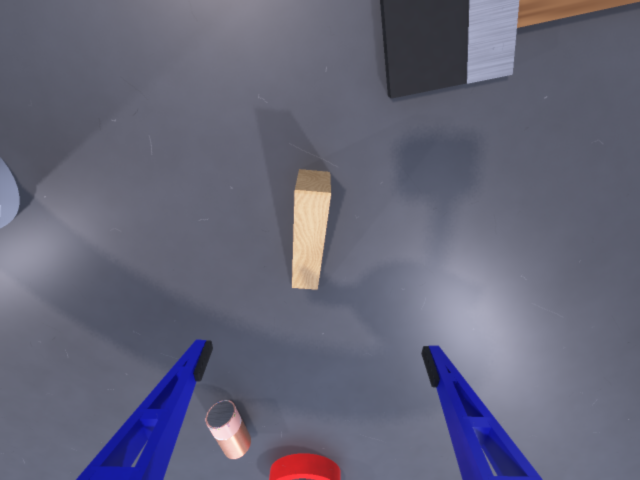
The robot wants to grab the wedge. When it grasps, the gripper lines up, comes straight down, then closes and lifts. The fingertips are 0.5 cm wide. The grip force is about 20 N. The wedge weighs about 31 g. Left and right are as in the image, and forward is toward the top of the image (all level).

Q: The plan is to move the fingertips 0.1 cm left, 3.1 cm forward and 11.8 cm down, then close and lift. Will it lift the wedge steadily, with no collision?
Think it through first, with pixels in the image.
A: Open fingertips: (254, 178) and (383, 181)
Their height above the table: 1.6 cm
Way in: clear.
The fingers overlap it by 2.4 cm from their tips.
Width at the pads: 2.2 cm
Once gripped, the pads press on it head-on.
Weight: about 31 g
Center of mass: (310, 225), 3.7 cm horizontally from the middle of where it's gripped
The pads can hold that.
Answer: Yes
